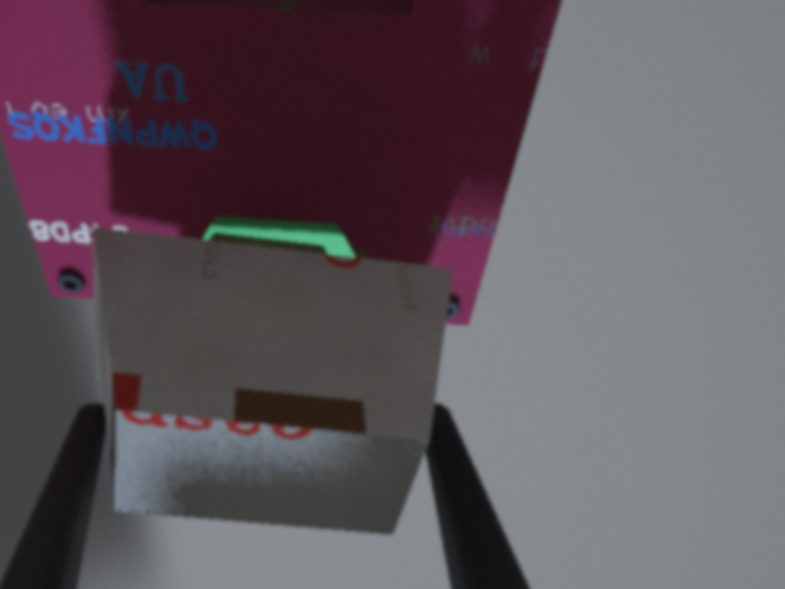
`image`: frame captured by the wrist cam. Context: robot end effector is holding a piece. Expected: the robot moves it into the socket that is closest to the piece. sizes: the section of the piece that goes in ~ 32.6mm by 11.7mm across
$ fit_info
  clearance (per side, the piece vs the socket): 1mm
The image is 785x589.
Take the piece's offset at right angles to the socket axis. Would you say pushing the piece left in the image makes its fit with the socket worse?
Yes
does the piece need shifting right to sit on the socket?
yes
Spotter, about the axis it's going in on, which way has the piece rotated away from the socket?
Clockwise
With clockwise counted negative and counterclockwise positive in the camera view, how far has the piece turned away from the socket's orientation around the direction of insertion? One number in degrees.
-8°
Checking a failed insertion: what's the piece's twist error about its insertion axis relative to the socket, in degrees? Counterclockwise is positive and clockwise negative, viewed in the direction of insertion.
-8°
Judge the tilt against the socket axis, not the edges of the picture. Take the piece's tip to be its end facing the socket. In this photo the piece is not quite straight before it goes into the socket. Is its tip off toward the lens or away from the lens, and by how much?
Away from the lens, 12°
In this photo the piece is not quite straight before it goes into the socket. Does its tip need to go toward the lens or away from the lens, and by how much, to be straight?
Toward the lens, 12°
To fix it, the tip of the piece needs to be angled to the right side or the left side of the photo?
It needs to be angled to the right side.
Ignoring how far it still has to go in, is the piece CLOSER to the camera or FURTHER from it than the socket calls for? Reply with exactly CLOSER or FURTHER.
FURTHER
